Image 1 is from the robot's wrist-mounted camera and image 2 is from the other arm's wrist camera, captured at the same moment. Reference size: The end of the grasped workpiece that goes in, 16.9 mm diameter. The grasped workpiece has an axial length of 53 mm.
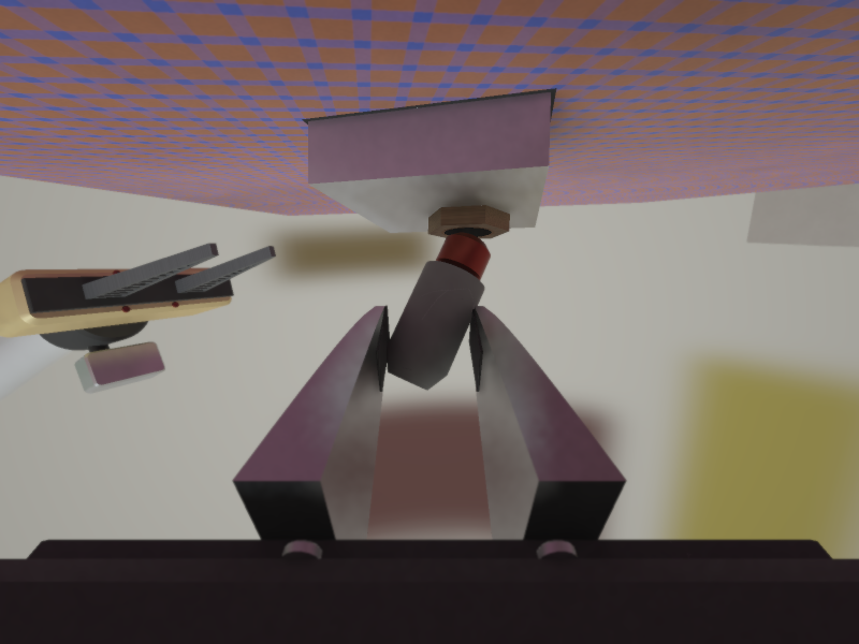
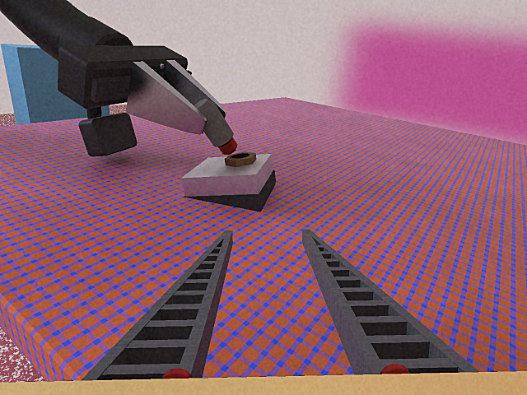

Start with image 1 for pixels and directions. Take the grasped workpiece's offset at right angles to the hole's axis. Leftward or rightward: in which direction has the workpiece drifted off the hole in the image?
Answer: Rightward

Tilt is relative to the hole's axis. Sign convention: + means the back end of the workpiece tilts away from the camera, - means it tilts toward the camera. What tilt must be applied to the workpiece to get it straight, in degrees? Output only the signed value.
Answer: +15

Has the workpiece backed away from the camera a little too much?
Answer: No

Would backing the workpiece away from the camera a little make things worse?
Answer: No

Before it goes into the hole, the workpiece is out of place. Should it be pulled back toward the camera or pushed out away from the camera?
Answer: Pushed out

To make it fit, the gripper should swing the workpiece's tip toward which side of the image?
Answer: Left

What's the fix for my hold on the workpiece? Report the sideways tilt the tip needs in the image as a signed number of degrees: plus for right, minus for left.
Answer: -22°

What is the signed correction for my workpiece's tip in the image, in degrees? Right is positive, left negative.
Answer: -22°
